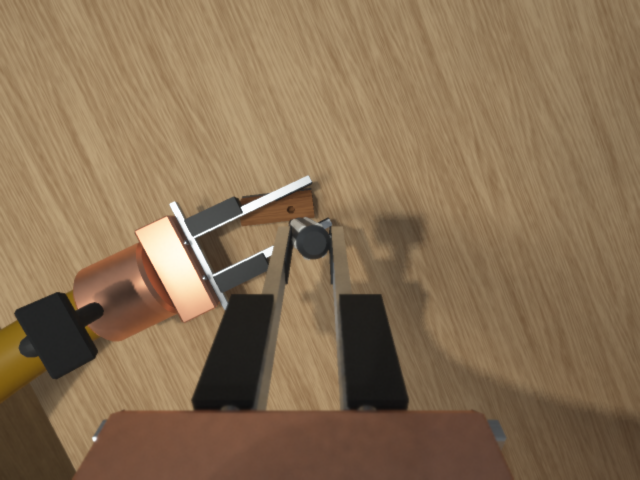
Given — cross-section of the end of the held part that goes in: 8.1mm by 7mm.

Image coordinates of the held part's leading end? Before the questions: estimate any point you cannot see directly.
(292, 223)
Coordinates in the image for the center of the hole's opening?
(290, 209)
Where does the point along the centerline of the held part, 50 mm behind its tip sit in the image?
(299, 229)
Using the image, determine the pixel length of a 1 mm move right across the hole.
1.0
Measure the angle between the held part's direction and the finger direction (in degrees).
22°
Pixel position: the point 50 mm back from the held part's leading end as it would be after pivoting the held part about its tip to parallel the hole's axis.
(291, 246)
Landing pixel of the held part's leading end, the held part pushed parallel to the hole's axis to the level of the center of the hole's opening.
(293, 209)
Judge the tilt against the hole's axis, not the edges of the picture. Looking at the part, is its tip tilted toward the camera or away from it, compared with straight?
away
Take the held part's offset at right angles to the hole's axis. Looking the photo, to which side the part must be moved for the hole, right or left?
Left
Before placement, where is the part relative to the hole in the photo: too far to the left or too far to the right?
It's too far to the right.
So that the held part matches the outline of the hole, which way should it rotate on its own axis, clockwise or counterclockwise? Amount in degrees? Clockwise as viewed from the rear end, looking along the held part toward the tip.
Unclear from this view: probably between 15° clockwise and 14° counterclockwise. I'd look again from closer, or from another side.
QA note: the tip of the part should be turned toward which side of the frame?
Right
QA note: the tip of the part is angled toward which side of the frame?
Left
